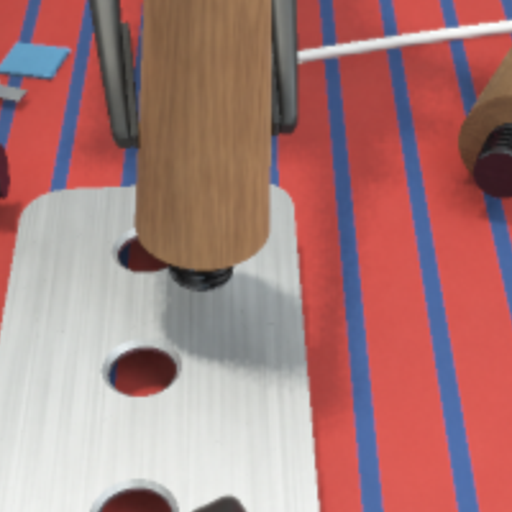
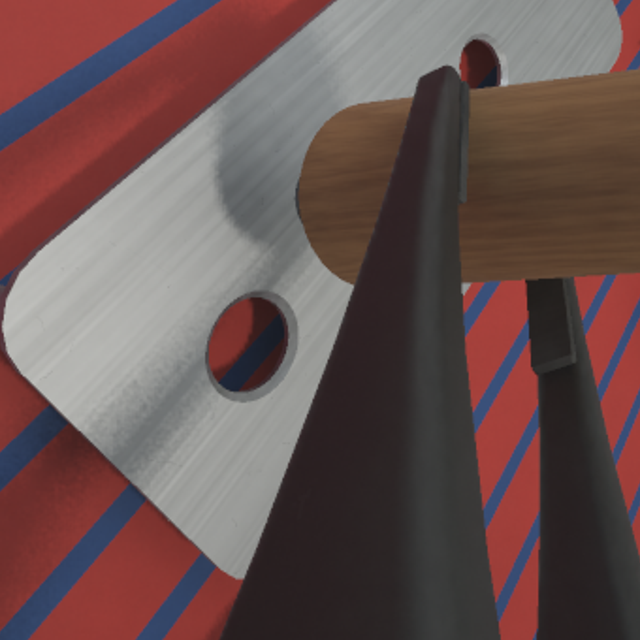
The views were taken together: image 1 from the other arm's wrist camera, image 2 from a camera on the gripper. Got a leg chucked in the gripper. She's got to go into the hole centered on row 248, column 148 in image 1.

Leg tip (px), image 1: [201, 271]
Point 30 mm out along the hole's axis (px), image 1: [134, 150]
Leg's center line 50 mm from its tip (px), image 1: [206, 82]
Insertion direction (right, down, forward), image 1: [0.04, 0.61, 0.79]
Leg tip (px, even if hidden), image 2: [329, 197]
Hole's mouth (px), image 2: [254, 345]
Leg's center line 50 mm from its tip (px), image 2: [540, 178]
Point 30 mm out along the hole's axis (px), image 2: [360, 375]
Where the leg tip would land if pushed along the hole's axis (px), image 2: [293, 196]
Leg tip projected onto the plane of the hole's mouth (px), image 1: [204, 306]

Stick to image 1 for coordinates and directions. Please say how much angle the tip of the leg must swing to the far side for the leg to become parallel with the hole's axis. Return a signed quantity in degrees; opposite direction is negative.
-1

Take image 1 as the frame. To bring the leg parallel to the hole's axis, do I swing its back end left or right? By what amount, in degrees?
Left, 5°

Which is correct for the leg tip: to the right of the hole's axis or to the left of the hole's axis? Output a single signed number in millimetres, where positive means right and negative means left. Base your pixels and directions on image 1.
12.8

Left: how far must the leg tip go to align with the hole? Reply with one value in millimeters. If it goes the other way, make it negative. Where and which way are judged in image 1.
12.8

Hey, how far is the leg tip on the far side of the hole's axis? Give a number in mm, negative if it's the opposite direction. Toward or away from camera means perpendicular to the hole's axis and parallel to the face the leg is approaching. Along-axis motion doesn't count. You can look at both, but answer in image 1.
-24.5

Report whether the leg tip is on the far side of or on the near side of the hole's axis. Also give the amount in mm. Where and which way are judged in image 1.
Near side, 24.5 mm

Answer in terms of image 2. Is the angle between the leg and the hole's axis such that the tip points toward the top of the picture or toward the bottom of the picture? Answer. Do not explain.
Down

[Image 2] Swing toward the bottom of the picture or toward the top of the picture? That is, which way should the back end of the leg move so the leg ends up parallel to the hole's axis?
Down
